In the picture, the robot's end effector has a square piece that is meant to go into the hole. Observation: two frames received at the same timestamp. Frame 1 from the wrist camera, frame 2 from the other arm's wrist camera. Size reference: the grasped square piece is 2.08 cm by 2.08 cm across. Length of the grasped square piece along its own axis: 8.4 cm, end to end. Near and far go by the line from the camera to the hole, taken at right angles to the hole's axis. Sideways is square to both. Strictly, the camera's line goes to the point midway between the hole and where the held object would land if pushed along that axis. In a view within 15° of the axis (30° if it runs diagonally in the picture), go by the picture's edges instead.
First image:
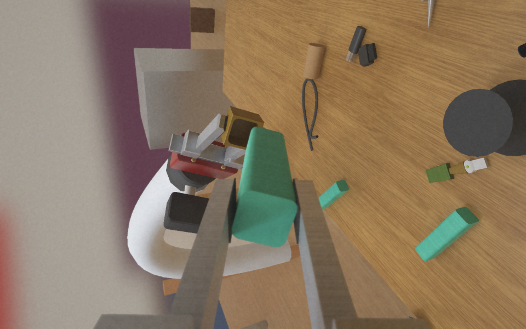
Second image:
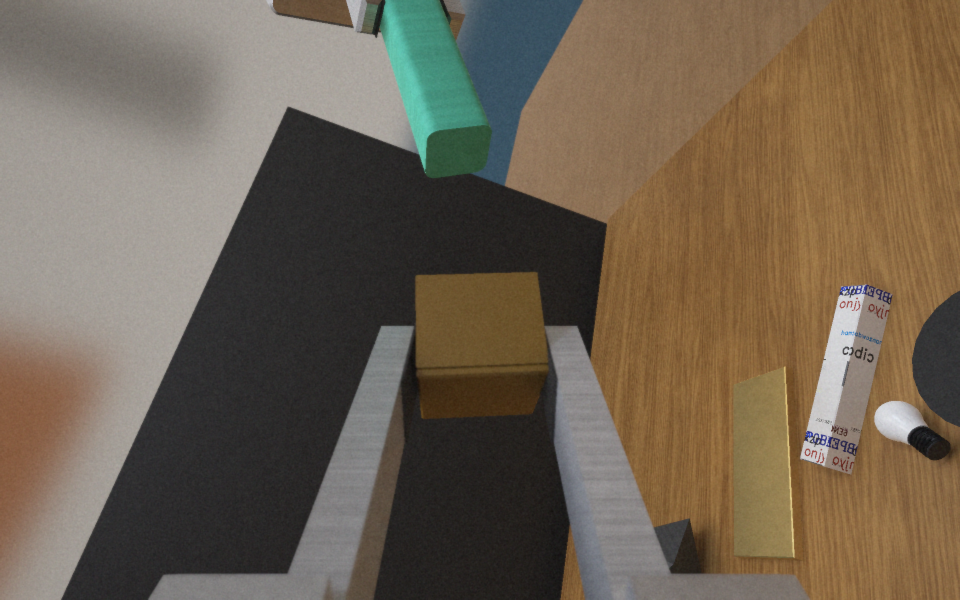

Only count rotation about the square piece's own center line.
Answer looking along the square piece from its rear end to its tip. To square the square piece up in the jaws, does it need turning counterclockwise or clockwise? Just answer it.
counterclockwise
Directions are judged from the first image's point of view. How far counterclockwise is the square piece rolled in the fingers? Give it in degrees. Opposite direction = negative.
-15
